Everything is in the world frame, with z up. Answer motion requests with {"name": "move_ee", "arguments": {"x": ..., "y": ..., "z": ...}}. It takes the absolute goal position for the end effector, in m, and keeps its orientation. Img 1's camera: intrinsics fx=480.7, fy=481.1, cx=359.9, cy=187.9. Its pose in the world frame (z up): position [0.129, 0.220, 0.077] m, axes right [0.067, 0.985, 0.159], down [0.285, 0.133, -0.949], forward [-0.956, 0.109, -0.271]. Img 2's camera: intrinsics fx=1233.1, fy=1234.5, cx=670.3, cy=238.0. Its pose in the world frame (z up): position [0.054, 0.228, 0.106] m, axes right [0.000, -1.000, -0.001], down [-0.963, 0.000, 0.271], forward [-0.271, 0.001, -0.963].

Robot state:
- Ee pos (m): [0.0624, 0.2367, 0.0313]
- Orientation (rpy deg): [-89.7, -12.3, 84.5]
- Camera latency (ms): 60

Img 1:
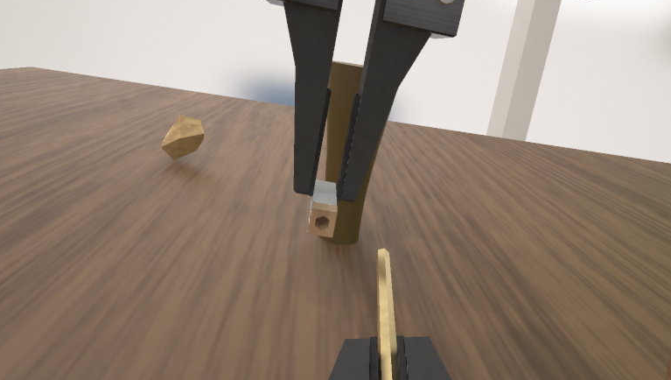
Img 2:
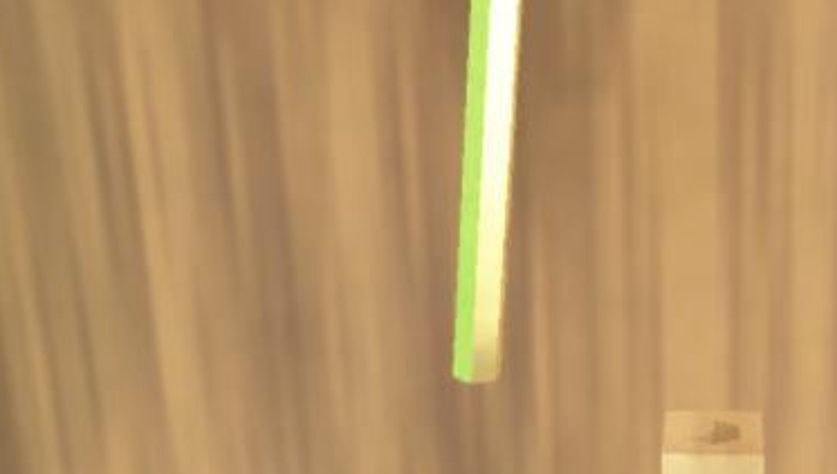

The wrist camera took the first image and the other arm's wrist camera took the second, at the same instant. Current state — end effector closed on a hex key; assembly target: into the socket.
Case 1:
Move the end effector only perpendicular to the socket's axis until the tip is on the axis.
{"name": "move_ee", "arguments": {"x": 0.0625, "y": 0.2214, "z": 0.0365}}
